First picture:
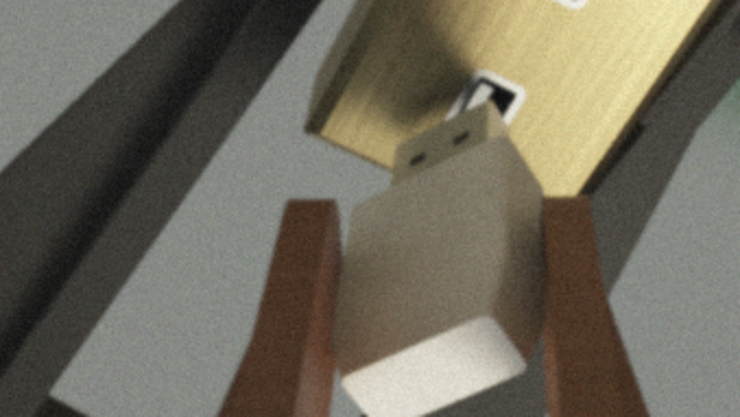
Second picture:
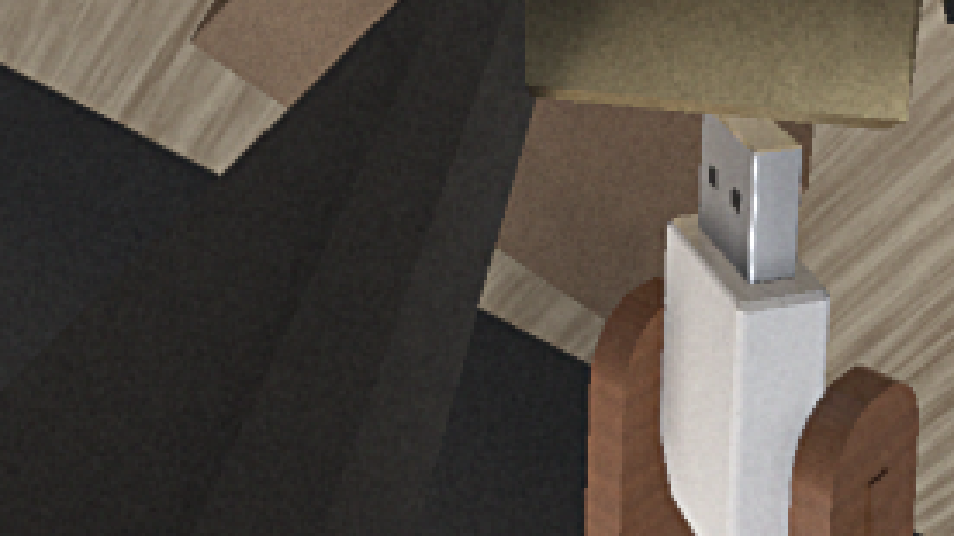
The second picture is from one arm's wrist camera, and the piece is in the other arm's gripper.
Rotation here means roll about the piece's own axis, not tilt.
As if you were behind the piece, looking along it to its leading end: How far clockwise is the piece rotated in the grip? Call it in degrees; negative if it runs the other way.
-29
